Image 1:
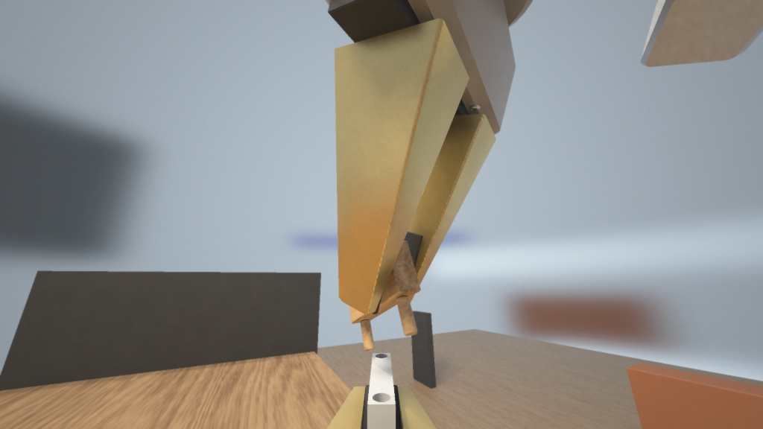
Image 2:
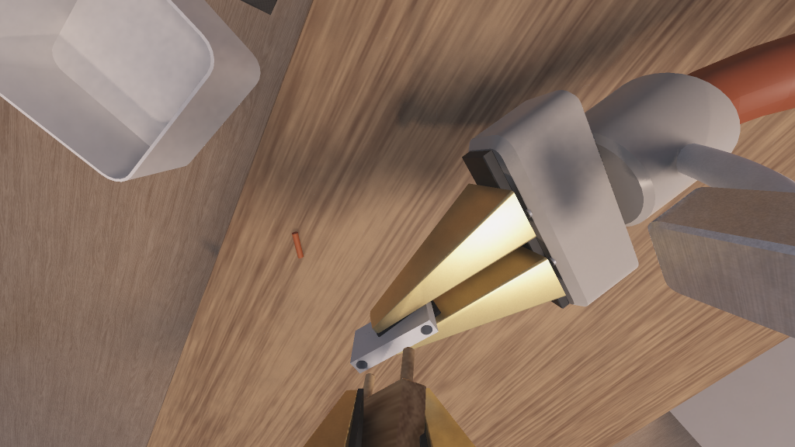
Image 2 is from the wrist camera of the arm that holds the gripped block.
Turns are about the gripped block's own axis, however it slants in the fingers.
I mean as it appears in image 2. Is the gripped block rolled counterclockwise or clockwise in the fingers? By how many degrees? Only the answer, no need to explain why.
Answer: clockwise, 27 deg
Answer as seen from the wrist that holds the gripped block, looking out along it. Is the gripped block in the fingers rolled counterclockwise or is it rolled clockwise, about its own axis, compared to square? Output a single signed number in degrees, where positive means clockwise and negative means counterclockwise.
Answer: 27
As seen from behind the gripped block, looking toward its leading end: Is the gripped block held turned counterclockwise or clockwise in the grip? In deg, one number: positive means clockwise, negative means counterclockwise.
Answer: 27
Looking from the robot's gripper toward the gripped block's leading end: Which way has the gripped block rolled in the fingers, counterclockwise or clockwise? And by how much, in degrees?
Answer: clockwise, 27 deg
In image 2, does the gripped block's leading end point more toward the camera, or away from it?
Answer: away
